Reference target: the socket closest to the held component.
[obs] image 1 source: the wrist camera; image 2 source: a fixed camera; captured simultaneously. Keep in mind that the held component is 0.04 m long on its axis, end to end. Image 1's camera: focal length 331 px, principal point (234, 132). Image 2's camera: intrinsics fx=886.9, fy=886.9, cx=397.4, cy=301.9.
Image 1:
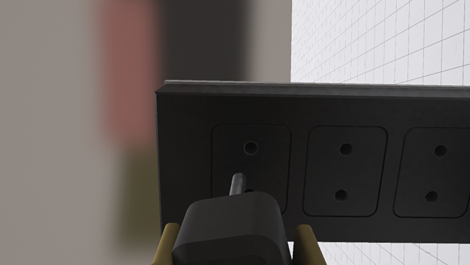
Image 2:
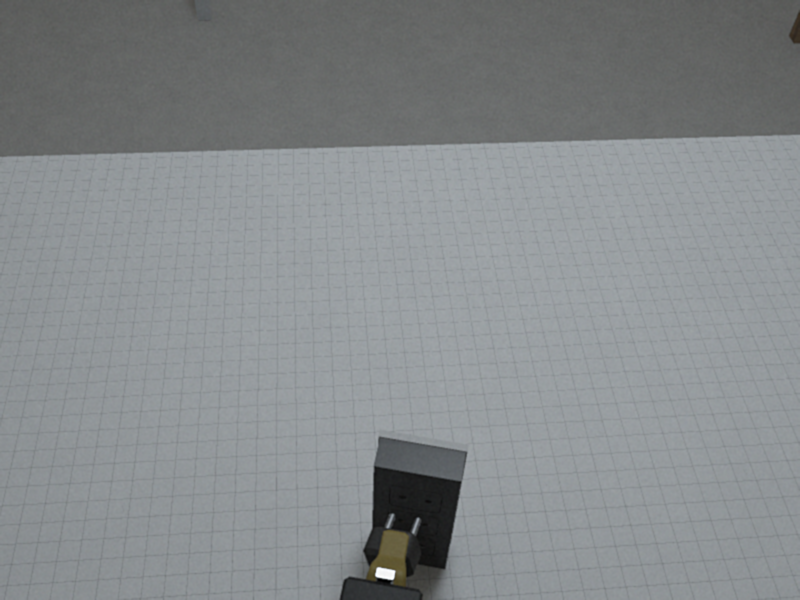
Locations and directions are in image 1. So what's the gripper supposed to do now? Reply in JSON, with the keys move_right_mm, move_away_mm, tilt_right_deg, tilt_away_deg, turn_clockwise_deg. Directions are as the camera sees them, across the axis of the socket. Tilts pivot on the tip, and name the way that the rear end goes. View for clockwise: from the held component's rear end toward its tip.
{"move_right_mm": 2.6, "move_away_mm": -4.1, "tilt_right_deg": 7, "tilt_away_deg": -8, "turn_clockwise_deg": 15}
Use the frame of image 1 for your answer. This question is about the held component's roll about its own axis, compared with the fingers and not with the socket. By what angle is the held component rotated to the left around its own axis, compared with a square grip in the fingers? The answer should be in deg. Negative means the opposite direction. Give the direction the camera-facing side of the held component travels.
+15.8
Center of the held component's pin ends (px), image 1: (246, 201)
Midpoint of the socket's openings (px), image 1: (250, 171)
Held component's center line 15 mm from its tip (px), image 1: (243, 231)
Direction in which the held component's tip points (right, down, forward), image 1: [0.10, -0.40, 0.91]
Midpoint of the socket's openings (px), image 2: (415, 499)
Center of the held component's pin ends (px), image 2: (405, 517)
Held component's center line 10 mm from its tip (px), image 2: (401, 529)
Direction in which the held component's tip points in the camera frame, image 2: [0.32, -0.64, 0.70]
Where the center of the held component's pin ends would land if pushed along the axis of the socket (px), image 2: (409, 497)
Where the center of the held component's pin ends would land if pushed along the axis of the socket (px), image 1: (244, 182)
